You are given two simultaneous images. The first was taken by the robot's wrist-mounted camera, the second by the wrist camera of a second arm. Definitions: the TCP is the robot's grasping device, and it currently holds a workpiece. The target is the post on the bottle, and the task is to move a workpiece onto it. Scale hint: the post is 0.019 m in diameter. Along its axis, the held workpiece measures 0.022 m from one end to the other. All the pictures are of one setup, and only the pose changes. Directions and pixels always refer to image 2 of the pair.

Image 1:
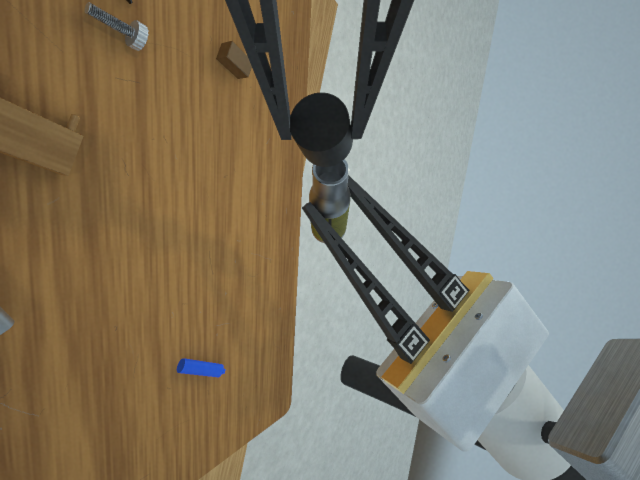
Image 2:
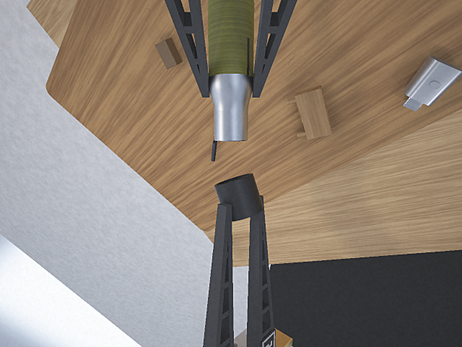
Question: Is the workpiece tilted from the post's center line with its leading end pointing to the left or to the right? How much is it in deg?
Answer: Left, 17.8 degrees

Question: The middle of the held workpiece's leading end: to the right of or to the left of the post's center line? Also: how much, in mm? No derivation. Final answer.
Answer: Right, 1.4 mm
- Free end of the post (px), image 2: (231, 140)
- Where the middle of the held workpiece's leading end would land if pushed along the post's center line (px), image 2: (233, 140)
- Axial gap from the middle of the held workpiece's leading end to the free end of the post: 22.5 mm

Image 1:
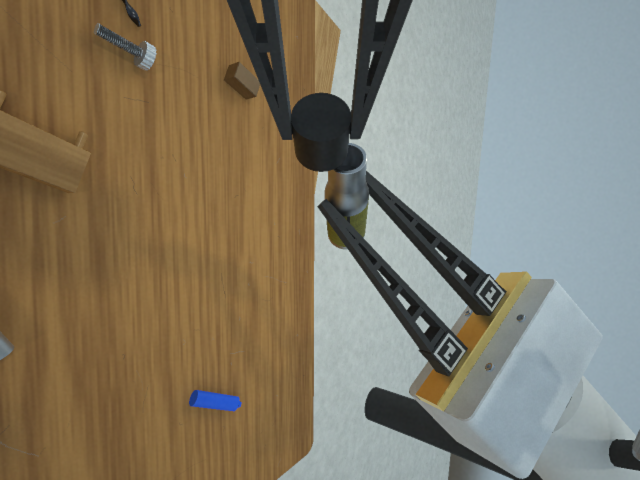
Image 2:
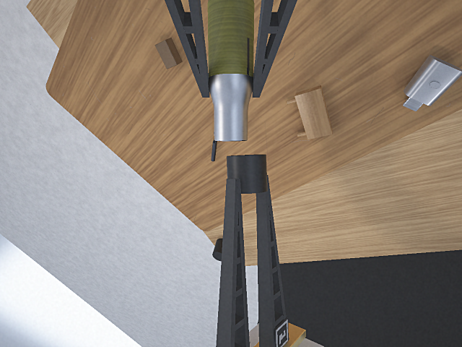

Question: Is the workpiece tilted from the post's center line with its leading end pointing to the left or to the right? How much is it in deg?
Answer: Left, 2.6 degrees

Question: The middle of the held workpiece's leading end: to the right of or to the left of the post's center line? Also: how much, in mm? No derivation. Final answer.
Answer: Right, 9.0 mm
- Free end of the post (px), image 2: (231, 140)
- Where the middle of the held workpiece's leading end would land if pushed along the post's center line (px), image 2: (246, 140)
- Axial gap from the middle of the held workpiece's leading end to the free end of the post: 8.9 mm

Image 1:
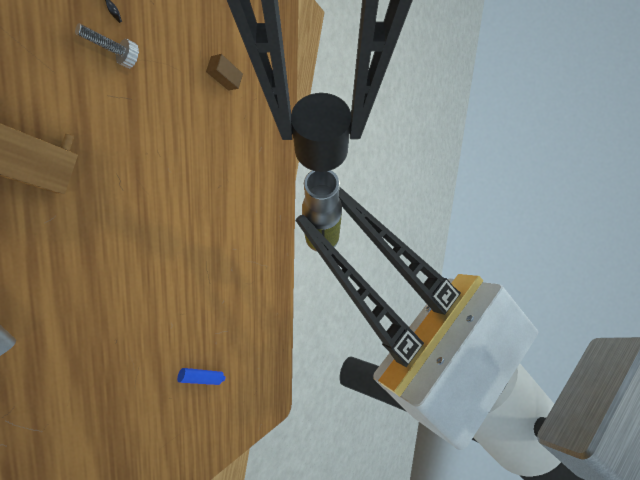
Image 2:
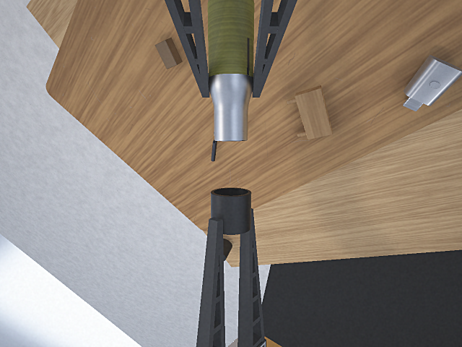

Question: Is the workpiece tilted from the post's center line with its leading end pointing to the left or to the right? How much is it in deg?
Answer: 0.0 degrees

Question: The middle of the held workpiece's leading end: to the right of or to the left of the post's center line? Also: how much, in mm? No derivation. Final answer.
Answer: 0.0 mm
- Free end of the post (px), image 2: (231, 140)
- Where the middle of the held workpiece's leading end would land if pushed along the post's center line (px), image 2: (231, 140)
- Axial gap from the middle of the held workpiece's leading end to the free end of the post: 29.6 mm

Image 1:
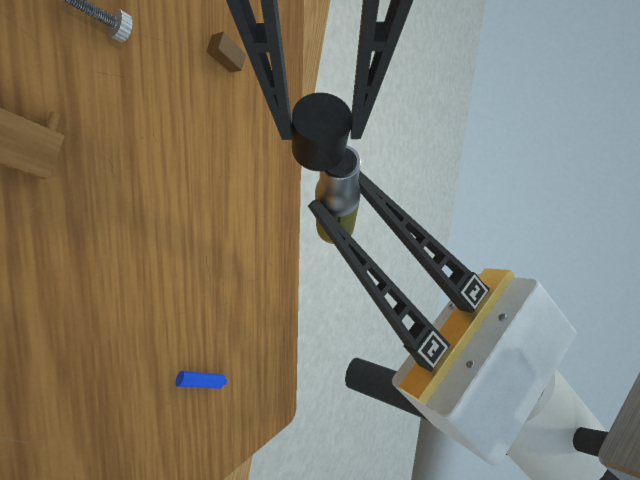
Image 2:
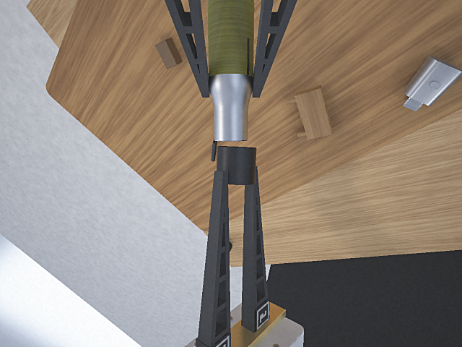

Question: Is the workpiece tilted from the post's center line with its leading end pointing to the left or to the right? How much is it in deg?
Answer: Right, 2.1 degrees

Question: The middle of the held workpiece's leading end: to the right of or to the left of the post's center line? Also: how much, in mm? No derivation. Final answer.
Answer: Right, 3.5 mm
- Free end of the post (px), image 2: (231, 140)
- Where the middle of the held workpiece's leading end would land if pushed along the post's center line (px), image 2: (236, 140)
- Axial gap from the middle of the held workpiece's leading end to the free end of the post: 4.1 mm

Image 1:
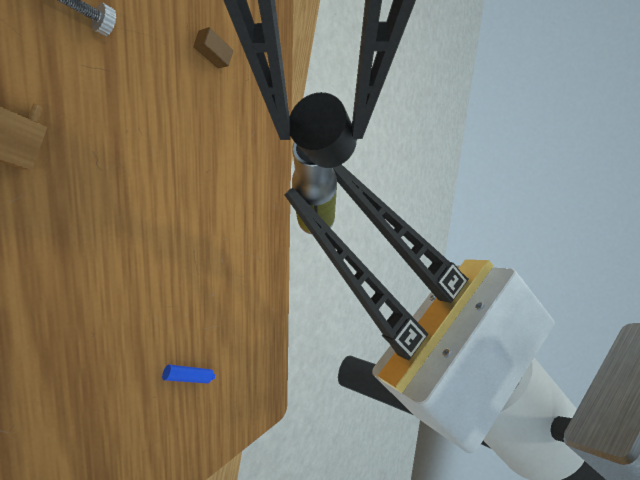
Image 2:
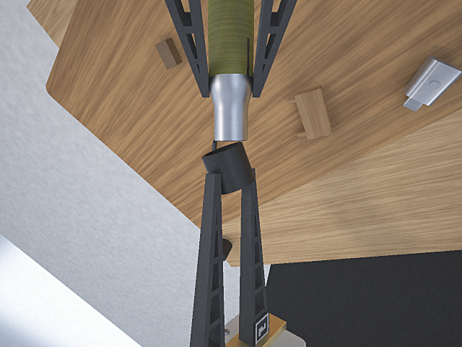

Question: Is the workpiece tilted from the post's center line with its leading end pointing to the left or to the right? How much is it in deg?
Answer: Left, 20.5 degrees

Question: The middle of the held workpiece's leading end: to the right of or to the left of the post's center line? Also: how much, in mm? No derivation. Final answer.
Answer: Left, 5.3 mm
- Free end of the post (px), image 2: (231, 140)
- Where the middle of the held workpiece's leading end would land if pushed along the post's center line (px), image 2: (221, 141)
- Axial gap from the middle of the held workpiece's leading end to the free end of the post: 4.5 mm
